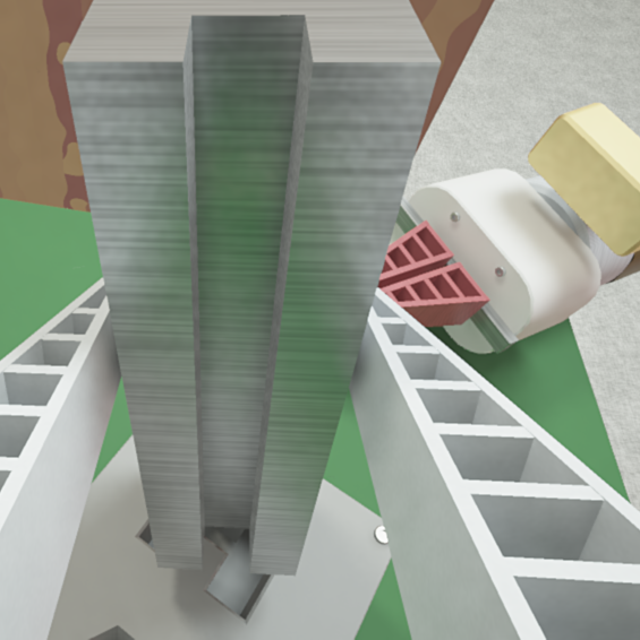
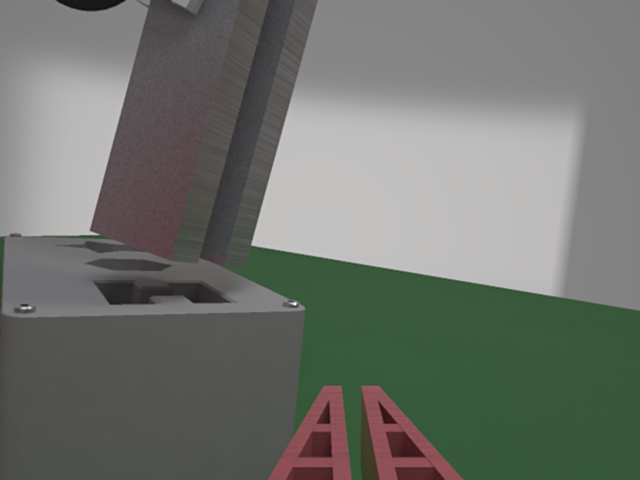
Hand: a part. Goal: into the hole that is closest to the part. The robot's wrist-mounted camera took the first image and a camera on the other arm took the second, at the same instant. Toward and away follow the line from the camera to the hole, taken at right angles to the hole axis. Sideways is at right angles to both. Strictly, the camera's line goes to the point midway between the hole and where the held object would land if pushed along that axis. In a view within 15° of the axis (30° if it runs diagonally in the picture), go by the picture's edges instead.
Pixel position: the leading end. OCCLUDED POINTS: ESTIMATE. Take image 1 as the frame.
[227, 505]
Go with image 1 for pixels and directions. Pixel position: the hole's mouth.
[225, 522]
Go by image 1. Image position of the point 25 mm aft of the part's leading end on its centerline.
[229, 466]
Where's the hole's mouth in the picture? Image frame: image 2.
[162, 290]
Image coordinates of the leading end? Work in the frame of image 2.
[170, 250]
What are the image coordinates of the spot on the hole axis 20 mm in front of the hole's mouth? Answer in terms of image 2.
[166, 236]
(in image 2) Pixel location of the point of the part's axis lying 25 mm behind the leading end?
[188, 183]
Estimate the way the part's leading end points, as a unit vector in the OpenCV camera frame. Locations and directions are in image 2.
[-0.27, 0.96, 0.02]
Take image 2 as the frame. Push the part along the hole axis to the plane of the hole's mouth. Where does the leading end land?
[167, 290]
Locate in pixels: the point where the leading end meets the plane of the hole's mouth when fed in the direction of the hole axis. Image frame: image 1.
[221, 519]
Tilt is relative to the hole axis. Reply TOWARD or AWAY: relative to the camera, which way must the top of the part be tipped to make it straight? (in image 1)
TOWARD
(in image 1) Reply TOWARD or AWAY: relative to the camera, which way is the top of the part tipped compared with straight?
AWAY
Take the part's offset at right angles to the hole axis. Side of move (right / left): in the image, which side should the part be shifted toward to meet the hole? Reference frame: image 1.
Right
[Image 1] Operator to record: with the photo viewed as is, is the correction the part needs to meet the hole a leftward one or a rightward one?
Rightward
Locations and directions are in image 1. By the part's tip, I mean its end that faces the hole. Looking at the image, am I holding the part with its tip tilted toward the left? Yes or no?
No
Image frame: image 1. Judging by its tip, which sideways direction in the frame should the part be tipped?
Left
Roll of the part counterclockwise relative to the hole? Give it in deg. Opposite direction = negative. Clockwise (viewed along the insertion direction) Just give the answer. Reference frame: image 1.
31
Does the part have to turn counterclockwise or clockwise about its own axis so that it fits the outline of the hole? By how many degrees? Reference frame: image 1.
31° clockwise
